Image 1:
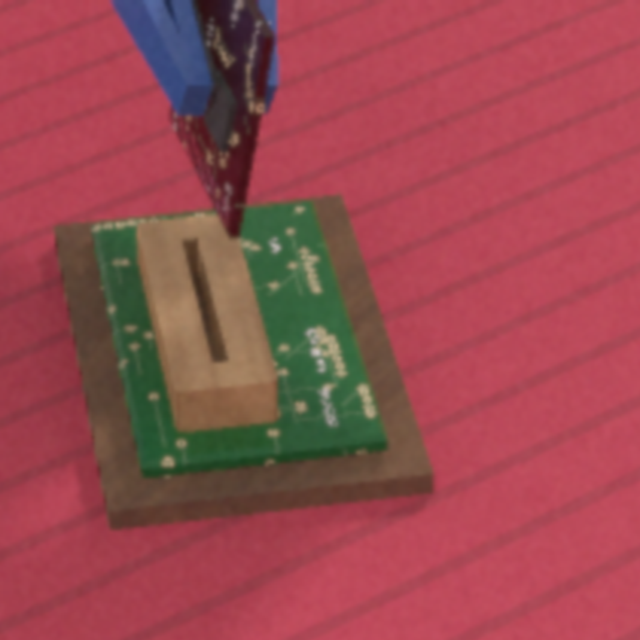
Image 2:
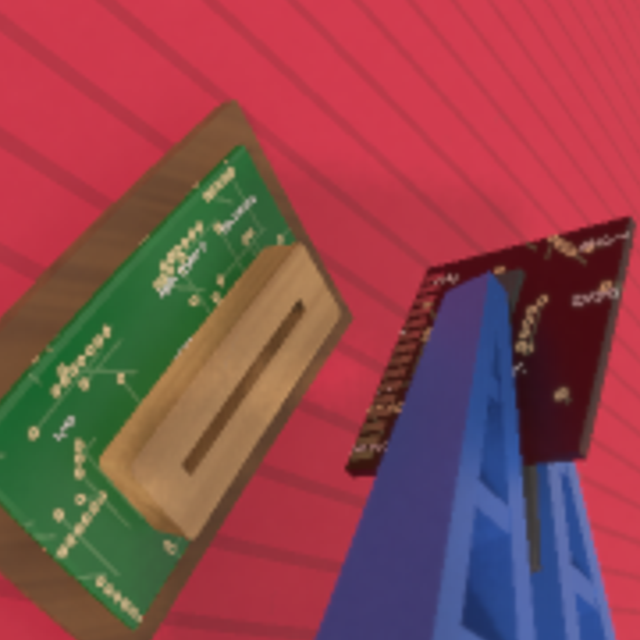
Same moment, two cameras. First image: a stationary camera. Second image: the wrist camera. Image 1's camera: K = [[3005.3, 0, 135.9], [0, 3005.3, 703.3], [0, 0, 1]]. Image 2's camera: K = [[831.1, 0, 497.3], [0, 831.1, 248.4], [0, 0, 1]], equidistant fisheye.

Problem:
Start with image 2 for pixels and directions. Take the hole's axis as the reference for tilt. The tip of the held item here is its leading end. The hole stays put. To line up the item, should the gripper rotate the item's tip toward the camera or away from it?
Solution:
Rotate the tip 7° toward the camera.
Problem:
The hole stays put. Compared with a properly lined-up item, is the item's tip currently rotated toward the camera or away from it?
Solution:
The tip is rotated 7° away from the camera.
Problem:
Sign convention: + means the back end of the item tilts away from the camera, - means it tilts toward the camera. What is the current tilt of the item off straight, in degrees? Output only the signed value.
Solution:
-7
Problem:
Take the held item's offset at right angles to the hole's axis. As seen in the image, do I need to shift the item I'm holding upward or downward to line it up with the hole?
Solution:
downward
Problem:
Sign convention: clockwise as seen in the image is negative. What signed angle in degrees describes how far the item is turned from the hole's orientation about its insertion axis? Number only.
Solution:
8
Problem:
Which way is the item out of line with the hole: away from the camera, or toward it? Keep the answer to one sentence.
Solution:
It is out of line away from the camera.
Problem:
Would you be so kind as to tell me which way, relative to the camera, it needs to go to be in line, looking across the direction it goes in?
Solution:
Toward the camera
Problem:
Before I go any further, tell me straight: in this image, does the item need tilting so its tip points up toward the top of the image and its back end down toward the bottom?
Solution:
Yes
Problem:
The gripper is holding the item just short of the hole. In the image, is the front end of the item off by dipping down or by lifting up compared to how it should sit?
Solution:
down
